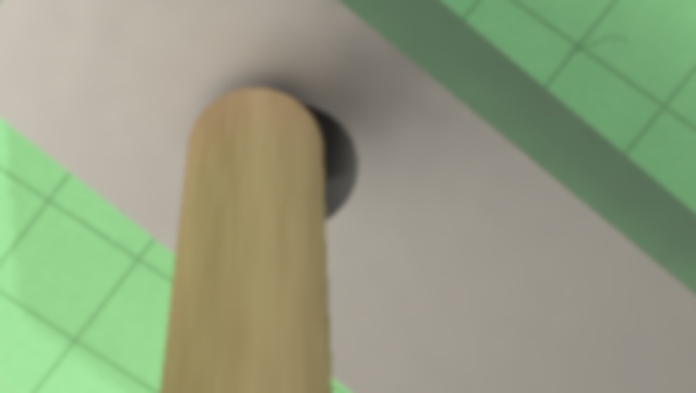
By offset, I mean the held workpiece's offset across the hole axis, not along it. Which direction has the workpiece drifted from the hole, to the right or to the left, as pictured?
It has drifted to the left.
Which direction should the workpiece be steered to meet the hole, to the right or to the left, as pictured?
It should be steered to the right.
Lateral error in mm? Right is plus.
-2.4 mm
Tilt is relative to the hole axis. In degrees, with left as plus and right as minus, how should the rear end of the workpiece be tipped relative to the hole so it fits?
-2°
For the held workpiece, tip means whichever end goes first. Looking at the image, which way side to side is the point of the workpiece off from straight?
Right
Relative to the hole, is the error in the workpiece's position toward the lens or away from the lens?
Toward the lens
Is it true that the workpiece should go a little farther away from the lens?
Yes
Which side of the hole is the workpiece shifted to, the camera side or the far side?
The camera side, 2.1 mm.
